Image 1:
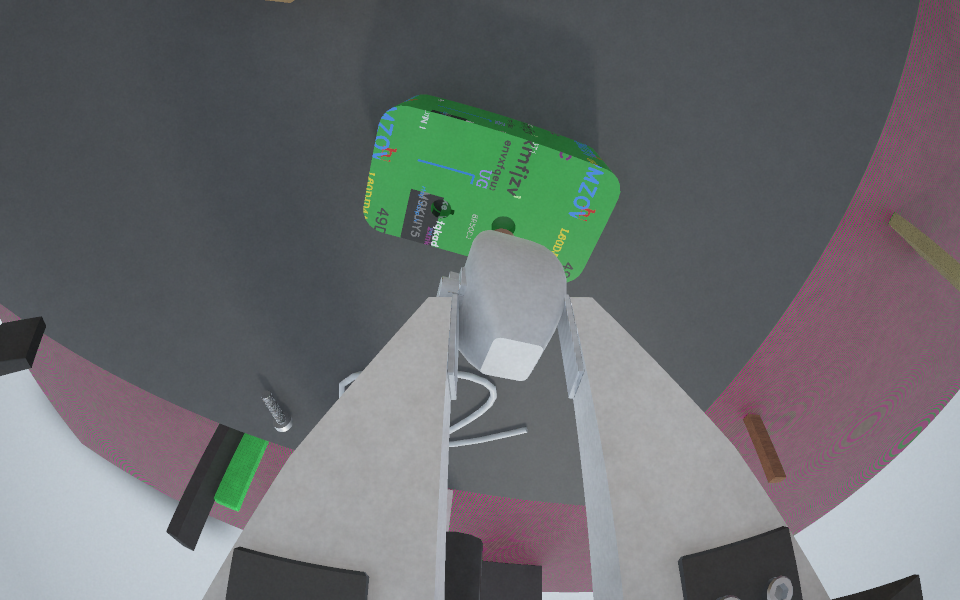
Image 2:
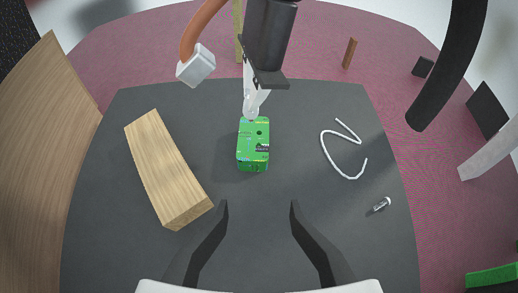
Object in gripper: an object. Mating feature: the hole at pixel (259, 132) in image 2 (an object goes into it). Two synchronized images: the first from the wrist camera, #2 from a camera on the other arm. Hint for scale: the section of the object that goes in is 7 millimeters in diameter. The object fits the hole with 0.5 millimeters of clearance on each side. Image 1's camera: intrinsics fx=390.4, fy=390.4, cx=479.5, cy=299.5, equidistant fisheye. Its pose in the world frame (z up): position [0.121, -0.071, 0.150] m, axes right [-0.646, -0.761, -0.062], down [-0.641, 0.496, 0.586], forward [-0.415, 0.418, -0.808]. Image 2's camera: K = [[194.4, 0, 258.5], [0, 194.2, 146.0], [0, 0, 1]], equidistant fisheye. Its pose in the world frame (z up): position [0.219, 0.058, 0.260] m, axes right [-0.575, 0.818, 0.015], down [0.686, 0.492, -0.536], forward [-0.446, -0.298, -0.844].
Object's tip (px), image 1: (500, 240)
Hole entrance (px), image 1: (503, 227)
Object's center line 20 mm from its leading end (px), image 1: (505, 289)
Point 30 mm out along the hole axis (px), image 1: (502, 275)
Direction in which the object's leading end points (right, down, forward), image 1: [0.00, -0.61, 0.79]
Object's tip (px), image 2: (250, 120)
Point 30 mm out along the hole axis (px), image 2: (259, 119)
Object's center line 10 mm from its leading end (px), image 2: (250, 114)
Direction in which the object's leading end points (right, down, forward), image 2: [-0.03, 0.59, 0.81]
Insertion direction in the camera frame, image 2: [-0.01, 0.54, 0.84]
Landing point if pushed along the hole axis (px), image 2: (251, 134)
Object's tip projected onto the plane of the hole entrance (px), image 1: (502, 193)

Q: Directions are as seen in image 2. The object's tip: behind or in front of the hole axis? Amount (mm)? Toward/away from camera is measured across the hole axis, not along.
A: 3.4 mm in front

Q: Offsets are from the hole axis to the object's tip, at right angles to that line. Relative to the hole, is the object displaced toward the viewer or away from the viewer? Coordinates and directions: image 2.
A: Toward the viewer

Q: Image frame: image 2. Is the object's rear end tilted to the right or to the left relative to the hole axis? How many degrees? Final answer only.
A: 1° right

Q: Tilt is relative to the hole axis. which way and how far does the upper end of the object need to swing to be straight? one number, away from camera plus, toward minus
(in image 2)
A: -4°

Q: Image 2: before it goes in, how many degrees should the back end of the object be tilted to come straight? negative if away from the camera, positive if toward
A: +4°

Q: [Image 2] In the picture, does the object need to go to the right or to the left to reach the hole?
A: It needs to go to the right.

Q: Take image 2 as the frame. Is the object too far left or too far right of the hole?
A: left
